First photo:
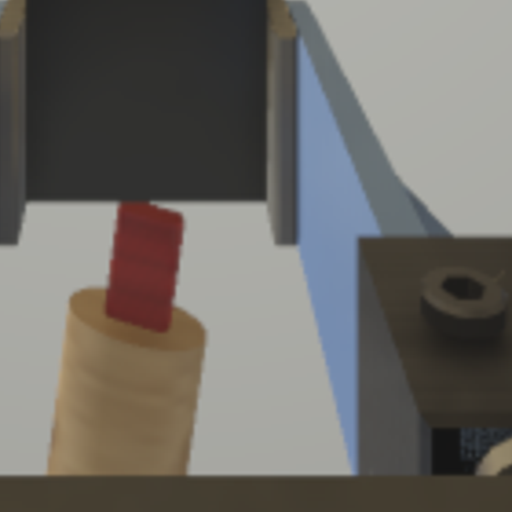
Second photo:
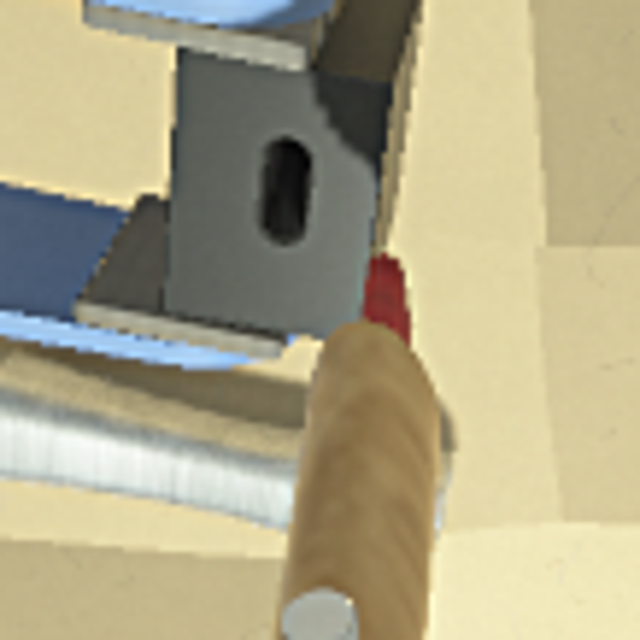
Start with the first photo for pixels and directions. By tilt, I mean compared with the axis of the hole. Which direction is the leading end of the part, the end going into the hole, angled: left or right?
right
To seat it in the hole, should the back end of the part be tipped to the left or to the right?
right
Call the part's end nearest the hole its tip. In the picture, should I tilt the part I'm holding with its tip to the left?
Yes
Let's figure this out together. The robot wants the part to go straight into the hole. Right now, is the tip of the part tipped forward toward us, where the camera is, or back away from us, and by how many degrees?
Forward toward us, 4 degrees.
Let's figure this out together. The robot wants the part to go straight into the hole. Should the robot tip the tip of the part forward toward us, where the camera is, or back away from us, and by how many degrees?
Back away from us, 4 degrees.
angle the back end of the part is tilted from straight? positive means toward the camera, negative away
-4°
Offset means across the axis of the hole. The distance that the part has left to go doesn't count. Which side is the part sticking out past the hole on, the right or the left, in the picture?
left
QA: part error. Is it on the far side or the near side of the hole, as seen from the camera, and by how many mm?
Far side, 11 mm
